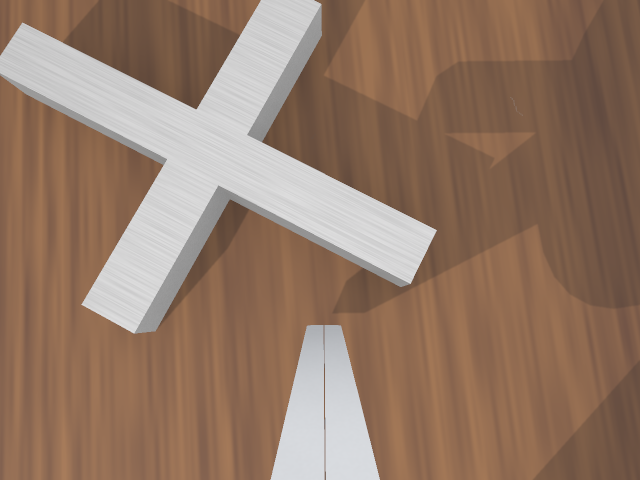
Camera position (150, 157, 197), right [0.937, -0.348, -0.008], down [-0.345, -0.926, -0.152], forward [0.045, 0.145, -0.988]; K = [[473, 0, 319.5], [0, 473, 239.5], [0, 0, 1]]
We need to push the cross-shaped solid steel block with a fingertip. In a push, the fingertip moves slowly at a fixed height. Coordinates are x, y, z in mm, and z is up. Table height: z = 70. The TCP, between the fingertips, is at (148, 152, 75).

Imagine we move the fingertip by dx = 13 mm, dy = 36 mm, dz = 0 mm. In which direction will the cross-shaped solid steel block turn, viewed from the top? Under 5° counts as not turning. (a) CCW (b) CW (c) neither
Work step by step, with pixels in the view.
The push goes from (324, 331) to (322, 182).
In the view, it goes mostly up.
The center of mass is at (213, 156).
The push's line passes right of the center of mass.
Pushing up, right of the center of mass, turns it counterclockwise.
Answer: a

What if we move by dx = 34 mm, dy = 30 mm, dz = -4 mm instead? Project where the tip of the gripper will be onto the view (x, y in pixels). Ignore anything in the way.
(400, 183)

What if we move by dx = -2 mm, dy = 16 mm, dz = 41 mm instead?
(278, 258)

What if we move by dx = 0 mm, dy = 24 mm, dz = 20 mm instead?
(285, 229)
